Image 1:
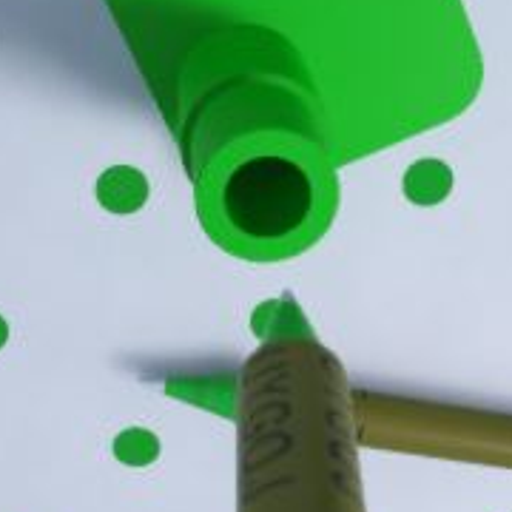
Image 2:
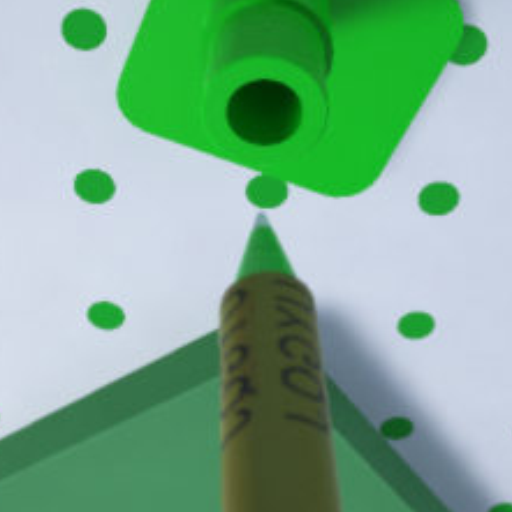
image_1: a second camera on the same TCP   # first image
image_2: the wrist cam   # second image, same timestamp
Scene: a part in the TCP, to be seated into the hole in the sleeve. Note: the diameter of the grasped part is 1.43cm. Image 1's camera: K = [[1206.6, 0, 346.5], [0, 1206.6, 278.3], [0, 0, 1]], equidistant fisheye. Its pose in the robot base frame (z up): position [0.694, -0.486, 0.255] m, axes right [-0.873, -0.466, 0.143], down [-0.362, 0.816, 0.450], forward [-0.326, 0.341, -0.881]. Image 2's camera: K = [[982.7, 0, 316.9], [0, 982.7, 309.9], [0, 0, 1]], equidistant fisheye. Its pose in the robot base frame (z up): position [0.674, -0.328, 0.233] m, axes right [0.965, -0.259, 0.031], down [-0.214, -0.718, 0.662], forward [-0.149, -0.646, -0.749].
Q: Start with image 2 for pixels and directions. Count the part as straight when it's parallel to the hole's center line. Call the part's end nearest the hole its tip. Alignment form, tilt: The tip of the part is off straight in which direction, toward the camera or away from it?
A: The tip is off straight by 3.0° away from the camera.
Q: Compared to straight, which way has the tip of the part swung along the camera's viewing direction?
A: Away from the camera
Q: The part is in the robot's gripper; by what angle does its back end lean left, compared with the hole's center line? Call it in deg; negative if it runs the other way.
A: -2.8
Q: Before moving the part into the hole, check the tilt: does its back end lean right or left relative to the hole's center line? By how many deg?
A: right, 2.8°
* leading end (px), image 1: (286, 292)
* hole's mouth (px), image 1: (267, 197)
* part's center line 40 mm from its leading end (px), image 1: (296, 451)
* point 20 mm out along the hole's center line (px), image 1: (278, 247)
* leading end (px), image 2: (261, 215)
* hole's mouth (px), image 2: (264, 113)
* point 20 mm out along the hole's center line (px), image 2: (263, 168)
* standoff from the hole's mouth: 35 mm
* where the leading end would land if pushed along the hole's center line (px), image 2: (264, 111)
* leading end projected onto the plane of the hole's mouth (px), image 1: (266, 199)
